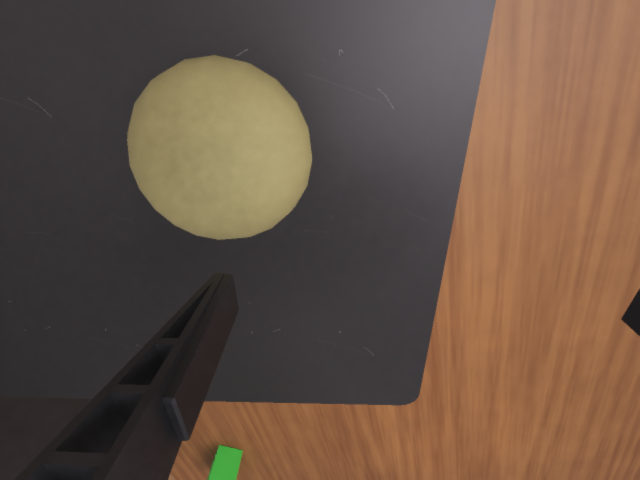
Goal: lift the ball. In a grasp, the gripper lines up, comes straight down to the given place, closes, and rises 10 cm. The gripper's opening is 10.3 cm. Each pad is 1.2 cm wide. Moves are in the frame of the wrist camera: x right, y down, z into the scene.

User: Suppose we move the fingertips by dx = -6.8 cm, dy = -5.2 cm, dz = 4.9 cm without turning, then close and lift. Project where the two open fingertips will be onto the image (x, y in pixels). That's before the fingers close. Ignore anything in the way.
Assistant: (106, 150) and (349, 152)

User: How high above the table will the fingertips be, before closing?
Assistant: 3.7 cm

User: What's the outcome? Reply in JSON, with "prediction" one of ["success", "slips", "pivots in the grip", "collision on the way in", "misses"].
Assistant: {"prediction": "success"}
